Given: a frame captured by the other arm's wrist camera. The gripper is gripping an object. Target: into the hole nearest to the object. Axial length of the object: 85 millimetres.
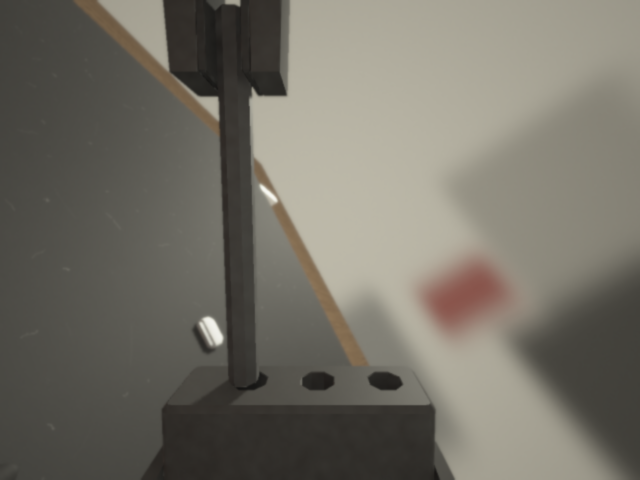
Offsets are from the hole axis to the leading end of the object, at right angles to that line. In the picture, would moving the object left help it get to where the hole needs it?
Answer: No

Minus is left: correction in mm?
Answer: 2 mm

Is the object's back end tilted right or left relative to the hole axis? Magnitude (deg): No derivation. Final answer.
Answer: left, 1 deg

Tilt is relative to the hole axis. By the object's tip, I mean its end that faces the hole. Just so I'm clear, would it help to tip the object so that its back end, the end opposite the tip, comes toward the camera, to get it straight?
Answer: No

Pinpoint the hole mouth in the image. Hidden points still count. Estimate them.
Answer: (250,380)

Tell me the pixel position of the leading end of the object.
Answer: (244,378)

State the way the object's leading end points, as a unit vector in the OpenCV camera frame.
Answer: [0.00, 0.99, 0.11]

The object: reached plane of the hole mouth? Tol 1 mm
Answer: yes

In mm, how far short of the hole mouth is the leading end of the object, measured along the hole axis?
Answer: 0 mm

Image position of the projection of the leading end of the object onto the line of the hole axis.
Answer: (250,379)

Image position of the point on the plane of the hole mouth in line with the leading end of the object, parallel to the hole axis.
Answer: (244,380)
